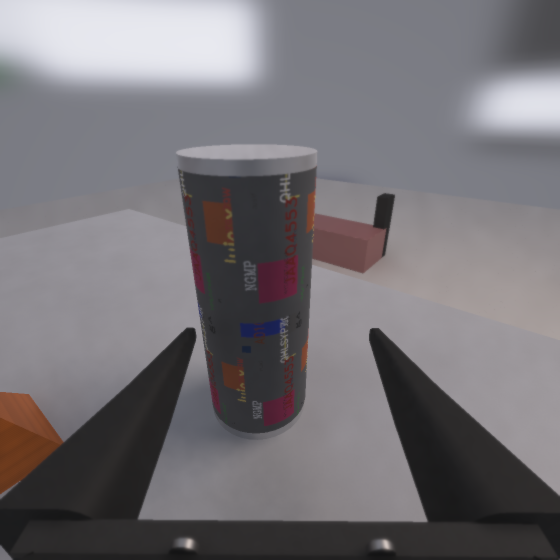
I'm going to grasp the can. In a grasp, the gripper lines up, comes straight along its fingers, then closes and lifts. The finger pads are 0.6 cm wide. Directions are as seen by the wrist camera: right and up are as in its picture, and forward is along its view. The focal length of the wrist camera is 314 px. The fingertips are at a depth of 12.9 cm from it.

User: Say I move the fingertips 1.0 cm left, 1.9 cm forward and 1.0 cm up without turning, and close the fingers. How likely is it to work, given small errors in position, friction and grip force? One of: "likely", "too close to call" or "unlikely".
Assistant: likely
